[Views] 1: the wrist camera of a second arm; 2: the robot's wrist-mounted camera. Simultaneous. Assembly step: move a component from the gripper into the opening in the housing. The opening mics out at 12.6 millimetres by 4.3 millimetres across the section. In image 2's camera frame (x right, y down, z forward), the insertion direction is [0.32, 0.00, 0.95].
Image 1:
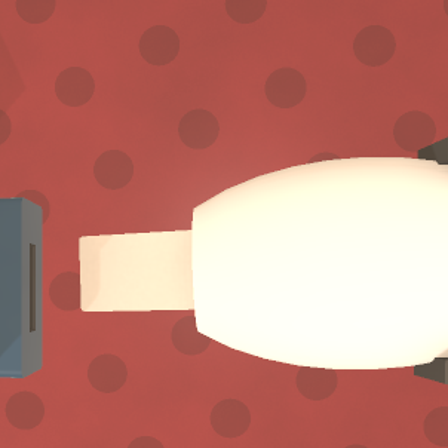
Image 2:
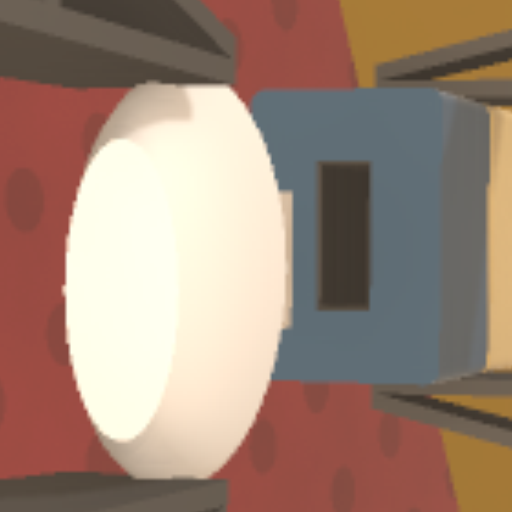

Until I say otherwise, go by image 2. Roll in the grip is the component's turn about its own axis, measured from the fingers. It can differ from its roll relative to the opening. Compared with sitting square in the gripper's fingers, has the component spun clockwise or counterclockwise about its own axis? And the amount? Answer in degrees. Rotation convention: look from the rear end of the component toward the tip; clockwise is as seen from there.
0°
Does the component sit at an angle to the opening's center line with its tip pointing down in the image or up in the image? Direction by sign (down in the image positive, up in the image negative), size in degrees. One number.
-2
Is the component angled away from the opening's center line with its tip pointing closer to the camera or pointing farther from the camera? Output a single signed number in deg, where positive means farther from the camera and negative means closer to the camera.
10
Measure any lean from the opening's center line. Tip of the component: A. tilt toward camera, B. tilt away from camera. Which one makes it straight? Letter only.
A
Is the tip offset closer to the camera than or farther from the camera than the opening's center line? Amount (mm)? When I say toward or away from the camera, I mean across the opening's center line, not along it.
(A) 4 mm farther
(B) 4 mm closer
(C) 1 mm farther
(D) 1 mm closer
A
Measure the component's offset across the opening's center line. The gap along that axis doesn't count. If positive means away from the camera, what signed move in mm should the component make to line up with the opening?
-4 mm
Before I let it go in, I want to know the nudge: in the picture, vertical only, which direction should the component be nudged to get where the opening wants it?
Up
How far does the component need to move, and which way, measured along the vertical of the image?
2 mm toward the top
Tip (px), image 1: (83, 274)
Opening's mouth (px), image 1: (32, 287)
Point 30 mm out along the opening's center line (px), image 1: (239, 287)
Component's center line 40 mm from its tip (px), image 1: (369, 263)
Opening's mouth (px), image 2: (343, 235)
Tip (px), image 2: (274, 258)
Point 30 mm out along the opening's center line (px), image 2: (226, 231)
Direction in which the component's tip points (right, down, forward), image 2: [0.15, -0.03, 0.99]
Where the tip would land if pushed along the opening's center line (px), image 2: (300, 258)
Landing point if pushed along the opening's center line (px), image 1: (37, 274)
